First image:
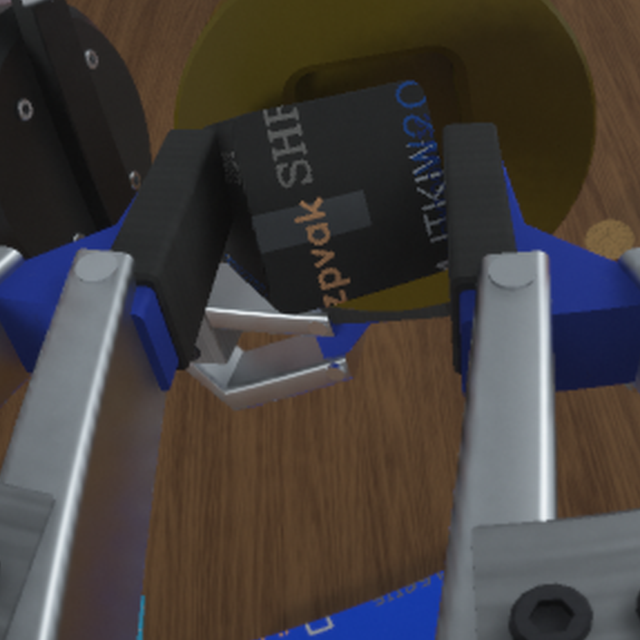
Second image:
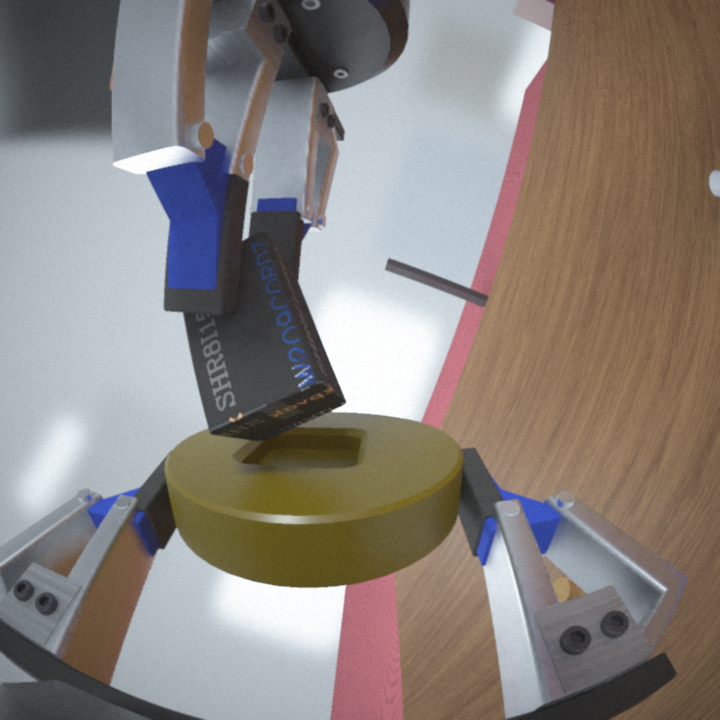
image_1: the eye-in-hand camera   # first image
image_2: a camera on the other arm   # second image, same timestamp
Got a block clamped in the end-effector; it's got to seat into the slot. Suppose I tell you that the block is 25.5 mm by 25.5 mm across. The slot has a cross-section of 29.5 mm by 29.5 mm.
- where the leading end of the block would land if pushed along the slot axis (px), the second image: (288, 468)
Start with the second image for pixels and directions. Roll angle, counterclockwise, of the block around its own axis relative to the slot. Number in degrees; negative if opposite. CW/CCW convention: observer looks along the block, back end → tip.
-1
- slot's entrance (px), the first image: (384, 139)
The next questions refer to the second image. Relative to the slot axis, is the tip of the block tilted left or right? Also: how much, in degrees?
right, 17°
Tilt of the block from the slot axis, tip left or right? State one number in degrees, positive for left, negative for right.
-17
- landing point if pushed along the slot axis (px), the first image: (289, 153)
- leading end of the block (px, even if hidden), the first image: (284, 185)
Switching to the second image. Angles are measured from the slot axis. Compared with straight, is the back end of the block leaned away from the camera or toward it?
Away from the camera
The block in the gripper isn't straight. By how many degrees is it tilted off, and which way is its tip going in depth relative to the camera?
28°, tip toward the camera
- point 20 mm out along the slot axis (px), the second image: (301, 371)
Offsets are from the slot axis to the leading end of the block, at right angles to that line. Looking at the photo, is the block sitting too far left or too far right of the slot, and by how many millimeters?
Too far left, 5 mm
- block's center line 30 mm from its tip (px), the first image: (331, 193)
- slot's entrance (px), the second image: (305, 444)
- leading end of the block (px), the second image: (284, 417)
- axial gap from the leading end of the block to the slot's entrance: 12 mm
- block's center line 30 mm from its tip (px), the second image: (248, 306)
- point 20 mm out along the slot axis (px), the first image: (390, 194)
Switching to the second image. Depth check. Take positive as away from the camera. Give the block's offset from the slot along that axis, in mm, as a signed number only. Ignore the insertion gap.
-17
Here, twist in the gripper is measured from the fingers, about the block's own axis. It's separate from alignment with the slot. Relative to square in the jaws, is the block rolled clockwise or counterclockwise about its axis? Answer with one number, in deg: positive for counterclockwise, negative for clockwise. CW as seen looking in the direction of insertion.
+12
